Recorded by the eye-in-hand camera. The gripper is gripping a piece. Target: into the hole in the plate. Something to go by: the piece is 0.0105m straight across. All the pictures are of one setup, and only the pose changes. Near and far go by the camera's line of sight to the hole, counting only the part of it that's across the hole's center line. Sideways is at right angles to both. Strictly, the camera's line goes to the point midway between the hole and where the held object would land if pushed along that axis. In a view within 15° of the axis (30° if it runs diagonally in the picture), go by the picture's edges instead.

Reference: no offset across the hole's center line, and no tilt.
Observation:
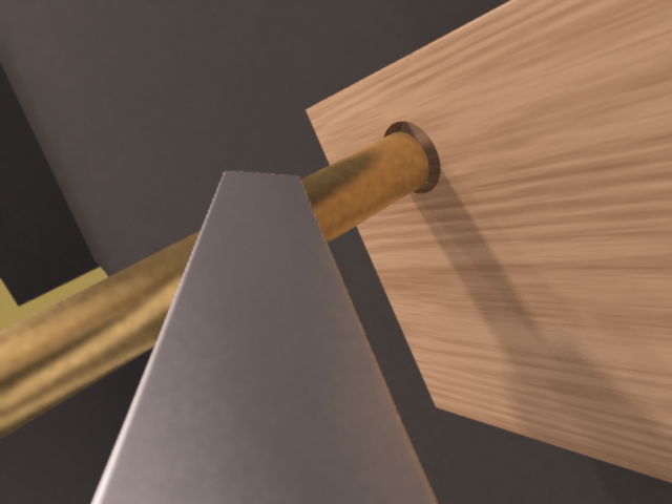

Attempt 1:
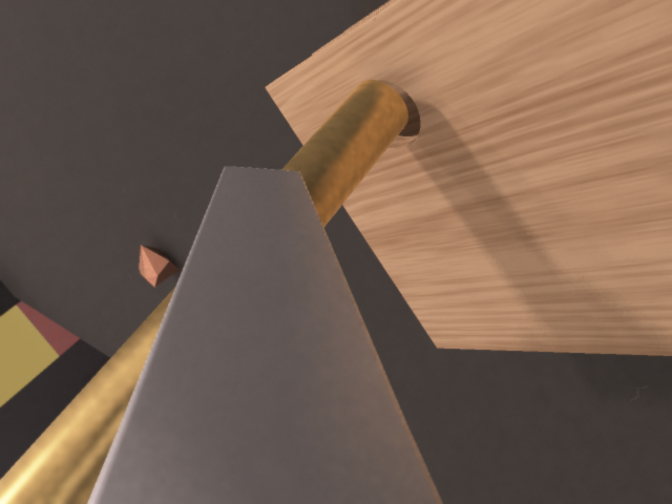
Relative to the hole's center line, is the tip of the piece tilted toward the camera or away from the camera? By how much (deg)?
toward, 9 degrees
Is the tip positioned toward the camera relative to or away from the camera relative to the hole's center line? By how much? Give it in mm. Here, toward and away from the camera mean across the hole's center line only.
toward, 4 mm
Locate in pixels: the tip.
(381, 106)
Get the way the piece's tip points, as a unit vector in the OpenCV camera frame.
[0.56, -0.72, 0.41]

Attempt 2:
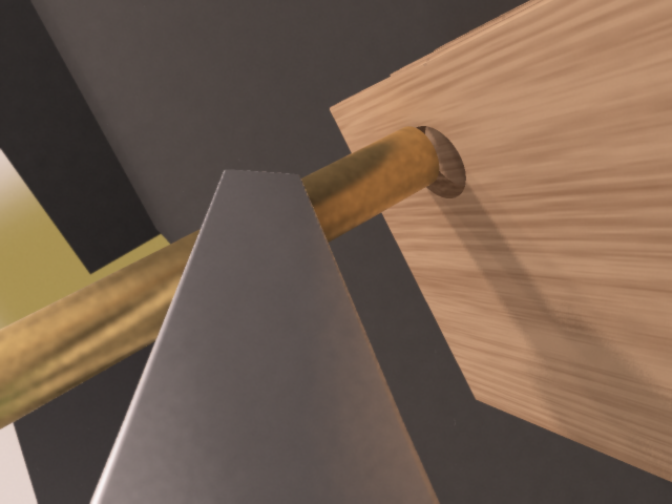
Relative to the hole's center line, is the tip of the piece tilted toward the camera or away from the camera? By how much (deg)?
away, 1 degree
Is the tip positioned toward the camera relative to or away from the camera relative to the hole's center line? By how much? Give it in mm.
away, 1 mm
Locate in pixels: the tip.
(416, 156)
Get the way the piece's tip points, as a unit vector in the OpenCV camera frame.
[0.80, -0.47, 0.38]

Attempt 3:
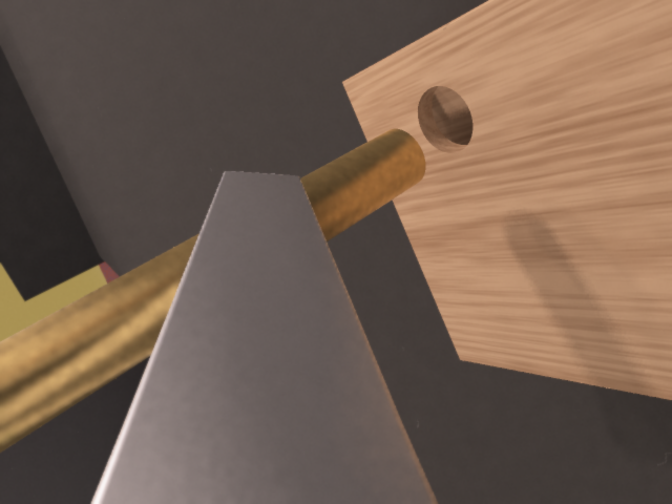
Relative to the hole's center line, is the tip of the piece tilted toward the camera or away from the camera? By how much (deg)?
away, 1 degree
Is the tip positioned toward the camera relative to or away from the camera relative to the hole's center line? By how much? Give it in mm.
toward, 3 mm
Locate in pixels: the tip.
(402, 157)
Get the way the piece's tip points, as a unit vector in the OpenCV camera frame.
[0.72, -0.48, 0.50]

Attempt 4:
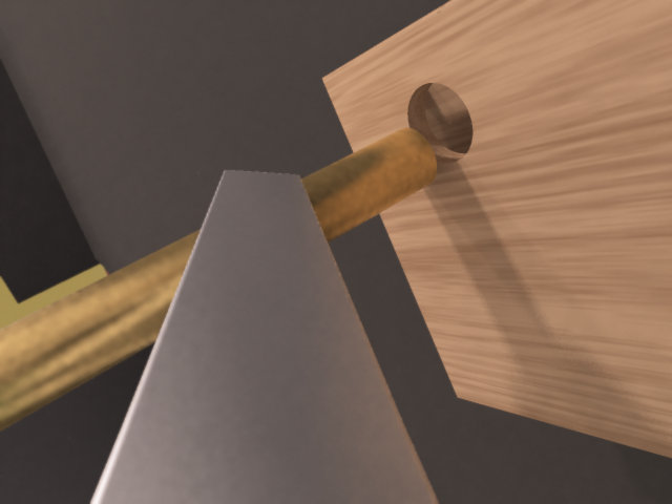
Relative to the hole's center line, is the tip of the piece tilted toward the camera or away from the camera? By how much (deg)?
toward, 5 degrees
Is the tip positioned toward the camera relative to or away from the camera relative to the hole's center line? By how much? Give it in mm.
away, 6 mm
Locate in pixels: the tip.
(414, 157)
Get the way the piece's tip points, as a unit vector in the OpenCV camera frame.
[0.79, -0.46, 0.40]

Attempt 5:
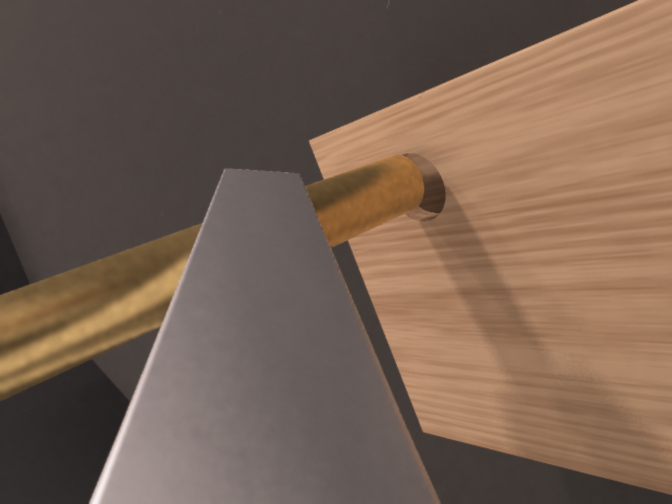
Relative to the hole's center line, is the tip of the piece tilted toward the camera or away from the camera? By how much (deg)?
toward, 1 degree
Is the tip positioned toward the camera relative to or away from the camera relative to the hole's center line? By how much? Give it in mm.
toward, 2 mm
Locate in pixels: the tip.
(401, 183)
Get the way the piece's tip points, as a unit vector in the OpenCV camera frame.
[0.74, -0.35, 0.58]

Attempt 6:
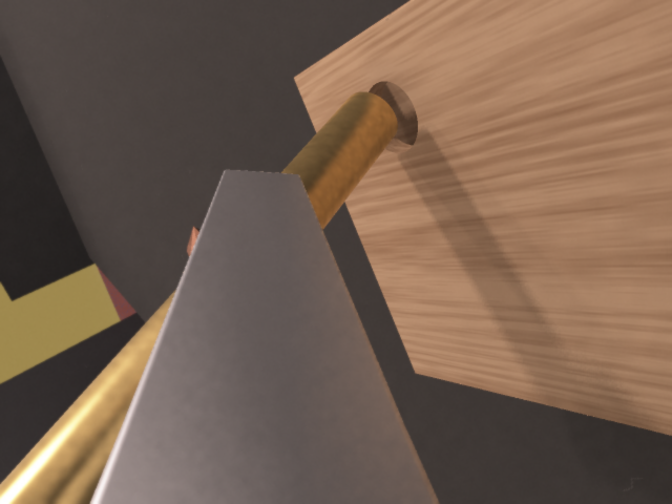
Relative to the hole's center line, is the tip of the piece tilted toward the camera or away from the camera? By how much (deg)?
away, 8 degrees
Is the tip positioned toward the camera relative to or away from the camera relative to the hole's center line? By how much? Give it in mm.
toward, 1 mm
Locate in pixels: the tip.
(370, 118)
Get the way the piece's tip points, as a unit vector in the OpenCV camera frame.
[0.50, -0.70, 0.51]

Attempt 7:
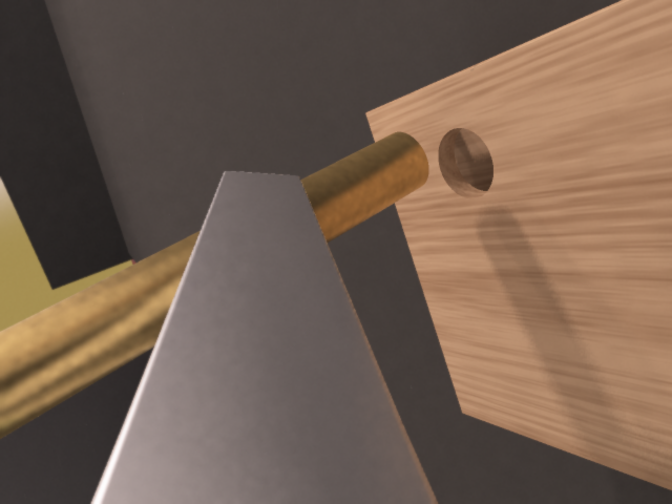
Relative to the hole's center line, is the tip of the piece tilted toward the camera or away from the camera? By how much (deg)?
away, 2 degrees
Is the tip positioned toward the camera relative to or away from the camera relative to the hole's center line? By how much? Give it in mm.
away, 1 mm
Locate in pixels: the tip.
(405, 161)
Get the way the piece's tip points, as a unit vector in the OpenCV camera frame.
[0.74, -0.46, 0.48]
